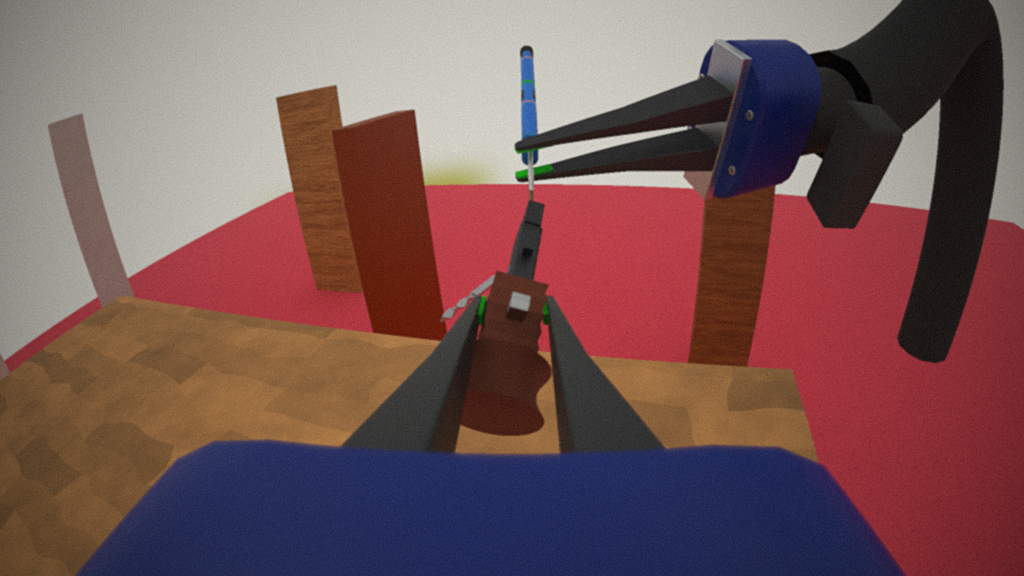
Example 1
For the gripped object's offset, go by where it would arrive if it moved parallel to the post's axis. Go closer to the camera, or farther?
Farther.
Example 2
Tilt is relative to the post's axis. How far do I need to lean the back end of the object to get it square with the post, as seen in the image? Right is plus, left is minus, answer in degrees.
9°
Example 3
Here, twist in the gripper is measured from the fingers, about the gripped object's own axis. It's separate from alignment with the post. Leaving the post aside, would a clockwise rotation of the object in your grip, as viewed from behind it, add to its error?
Yes
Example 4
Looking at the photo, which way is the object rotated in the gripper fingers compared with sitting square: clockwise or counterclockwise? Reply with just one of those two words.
clockwise
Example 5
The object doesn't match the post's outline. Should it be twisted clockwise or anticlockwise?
anticlockwise
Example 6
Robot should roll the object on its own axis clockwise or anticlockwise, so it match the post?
anticlockwise
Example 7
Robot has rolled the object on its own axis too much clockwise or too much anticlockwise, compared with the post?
clockwise
